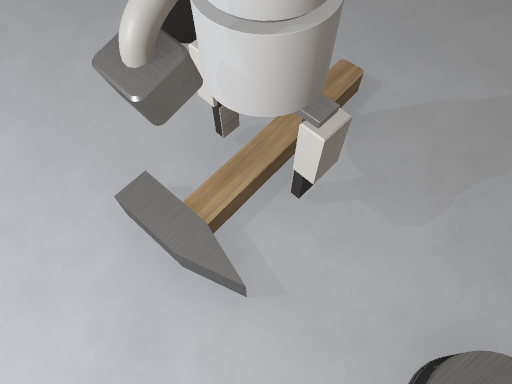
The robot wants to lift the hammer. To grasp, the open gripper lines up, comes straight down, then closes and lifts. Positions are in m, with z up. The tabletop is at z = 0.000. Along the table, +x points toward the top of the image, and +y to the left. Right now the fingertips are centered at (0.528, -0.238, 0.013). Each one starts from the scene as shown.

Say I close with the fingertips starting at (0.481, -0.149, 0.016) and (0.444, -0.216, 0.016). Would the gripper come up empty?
Yes

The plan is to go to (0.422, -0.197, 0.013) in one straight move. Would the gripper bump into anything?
Yes

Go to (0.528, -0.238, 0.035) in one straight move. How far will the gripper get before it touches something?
All the way

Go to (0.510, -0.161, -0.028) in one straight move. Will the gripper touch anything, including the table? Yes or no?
Yes
